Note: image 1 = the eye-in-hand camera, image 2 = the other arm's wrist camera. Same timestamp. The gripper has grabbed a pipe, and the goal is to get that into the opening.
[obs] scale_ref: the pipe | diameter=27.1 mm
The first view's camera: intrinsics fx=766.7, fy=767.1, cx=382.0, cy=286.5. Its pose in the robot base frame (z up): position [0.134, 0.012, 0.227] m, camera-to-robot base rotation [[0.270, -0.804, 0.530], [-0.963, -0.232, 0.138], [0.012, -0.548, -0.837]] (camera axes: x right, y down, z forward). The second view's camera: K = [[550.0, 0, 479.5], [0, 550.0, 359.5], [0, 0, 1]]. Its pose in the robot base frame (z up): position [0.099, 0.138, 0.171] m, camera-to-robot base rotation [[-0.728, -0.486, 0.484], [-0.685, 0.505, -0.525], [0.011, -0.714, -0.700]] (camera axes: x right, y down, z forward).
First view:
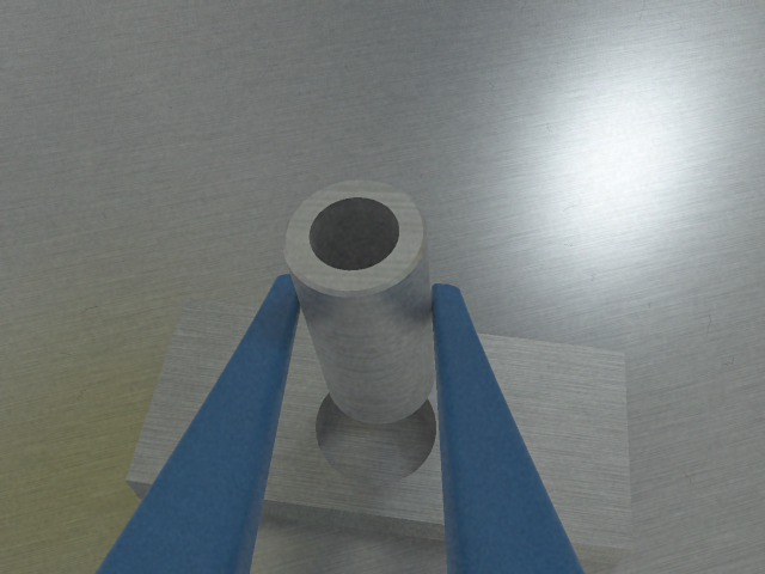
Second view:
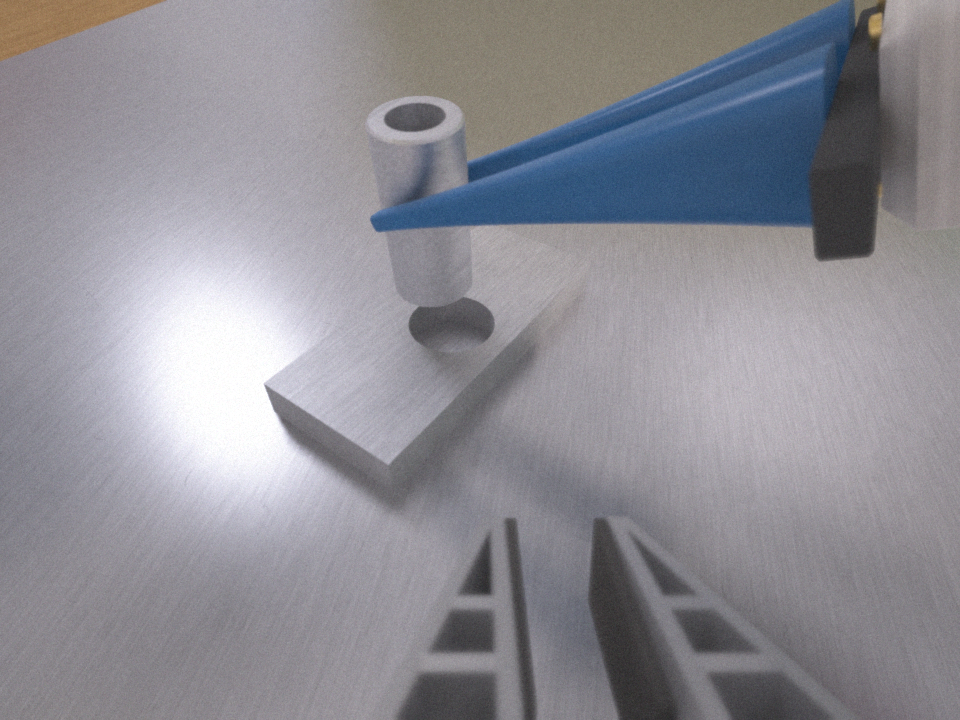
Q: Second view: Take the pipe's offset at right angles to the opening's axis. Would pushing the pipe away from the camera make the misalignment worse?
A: Yes
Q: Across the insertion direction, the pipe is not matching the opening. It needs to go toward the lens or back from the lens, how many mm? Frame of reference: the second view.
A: Toward the lens, 4.6 mm.
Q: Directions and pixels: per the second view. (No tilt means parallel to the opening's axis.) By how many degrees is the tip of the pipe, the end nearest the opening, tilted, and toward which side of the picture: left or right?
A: 2.5° to the right
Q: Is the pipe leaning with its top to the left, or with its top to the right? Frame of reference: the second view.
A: Top to the left
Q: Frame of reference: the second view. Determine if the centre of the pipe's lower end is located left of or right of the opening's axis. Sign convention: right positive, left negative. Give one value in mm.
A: -5.7
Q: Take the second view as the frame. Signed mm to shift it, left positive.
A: -5.7 mm
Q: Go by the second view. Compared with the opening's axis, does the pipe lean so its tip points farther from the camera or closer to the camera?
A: farther
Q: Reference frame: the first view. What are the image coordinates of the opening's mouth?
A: (376, 425)
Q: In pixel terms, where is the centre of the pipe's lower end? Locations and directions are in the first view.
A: (380, 372)
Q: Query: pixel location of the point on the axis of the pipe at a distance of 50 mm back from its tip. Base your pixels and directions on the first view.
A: (358, 257)
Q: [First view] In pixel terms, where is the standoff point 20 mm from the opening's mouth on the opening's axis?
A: (376, 392)
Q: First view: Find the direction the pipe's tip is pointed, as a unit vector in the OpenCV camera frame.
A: [0.08, 0.54, 0.84]
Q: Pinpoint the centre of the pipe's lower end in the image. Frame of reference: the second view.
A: (434, 280)
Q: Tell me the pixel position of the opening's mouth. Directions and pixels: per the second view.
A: (451, 322)
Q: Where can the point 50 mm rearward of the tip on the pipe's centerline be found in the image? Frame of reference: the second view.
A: (418, 145)
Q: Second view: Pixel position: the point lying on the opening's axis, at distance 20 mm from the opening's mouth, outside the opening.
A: (450, 277)
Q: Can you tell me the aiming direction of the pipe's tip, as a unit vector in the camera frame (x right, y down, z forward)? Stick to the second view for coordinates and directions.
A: [0.03, 0.65, 0.76]
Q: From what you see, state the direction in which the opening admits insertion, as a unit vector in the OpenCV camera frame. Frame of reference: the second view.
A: [-0.01, 0.71, 0.70]
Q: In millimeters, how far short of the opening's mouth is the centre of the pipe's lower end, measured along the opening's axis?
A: 15.9 mm
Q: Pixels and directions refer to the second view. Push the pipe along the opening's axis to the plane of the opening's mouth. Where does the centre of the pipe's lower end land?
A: (436, 315)
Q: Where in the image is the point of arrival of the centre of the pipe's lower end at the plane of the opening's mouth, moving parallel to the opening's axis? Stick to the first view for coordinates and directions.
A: (379, 400)
